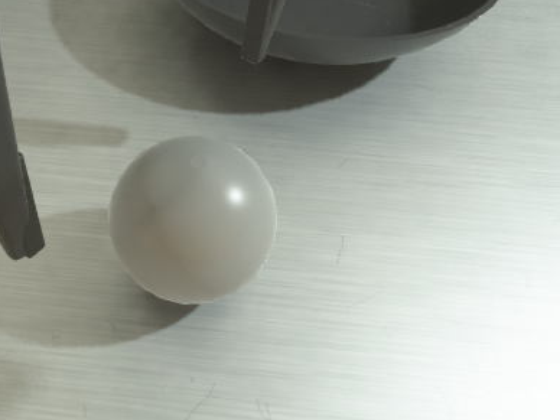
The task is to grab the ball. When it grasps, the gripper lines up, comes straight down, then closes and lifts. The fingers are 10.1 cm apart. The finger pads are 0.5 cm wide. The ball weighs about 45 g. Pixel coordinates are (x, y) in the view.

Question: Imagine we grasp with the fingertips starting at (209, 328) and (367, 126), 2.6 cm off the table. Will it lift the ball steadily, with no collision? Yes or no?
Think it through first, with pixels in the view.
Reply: Way in: clear.
The fingers overlap it by 1.1 cm from their tips.
They only catch its edge, so the first finger pushes it aside.
Answer: No
